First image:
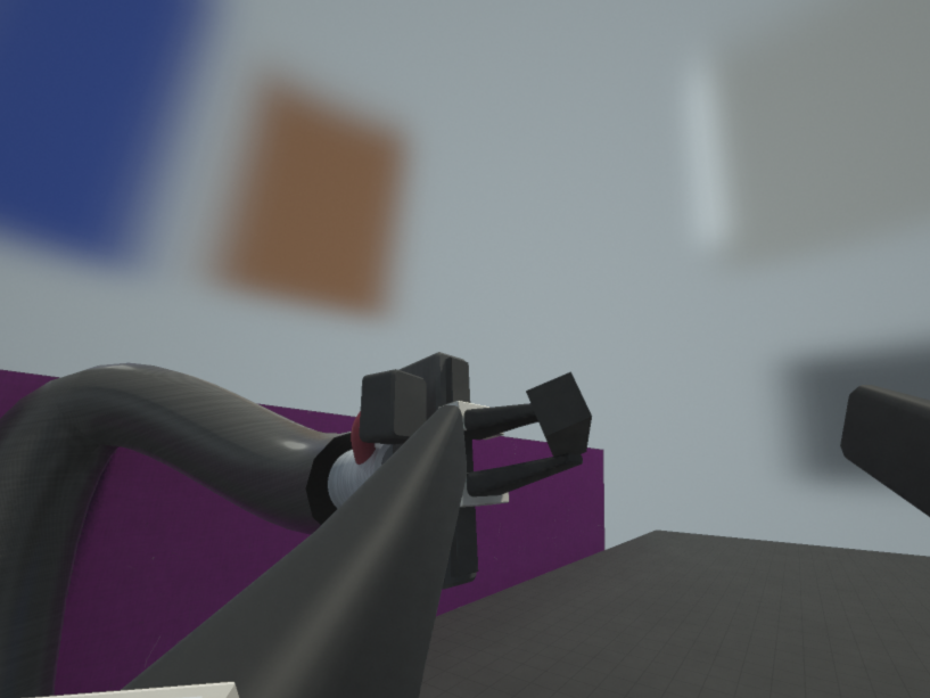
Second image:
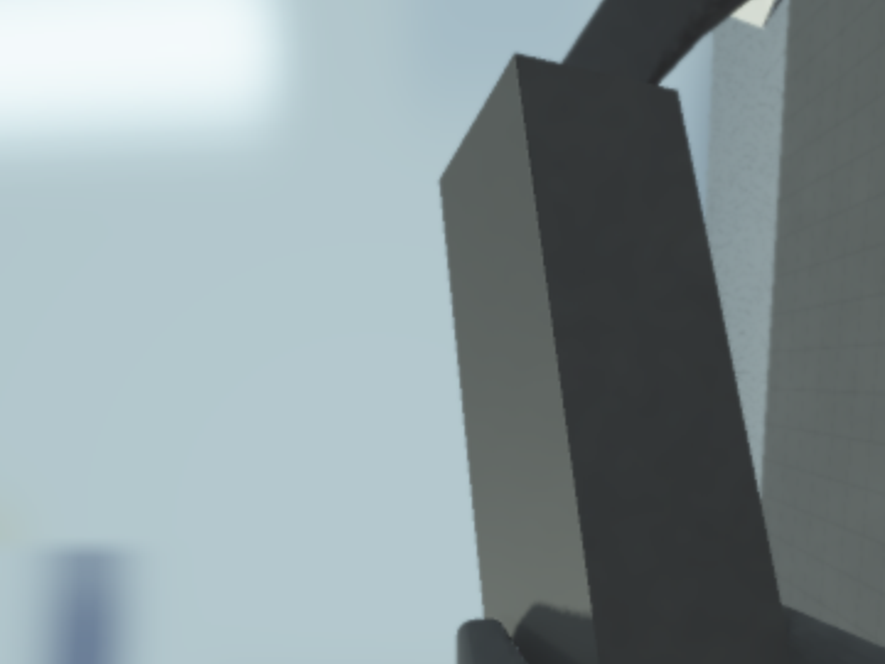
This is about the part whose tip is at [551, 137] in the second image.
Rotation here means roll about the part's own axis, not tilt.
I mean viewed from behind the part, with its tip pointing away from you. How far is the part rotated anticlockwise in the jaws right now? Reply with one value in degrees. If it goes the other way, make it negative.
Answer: -17
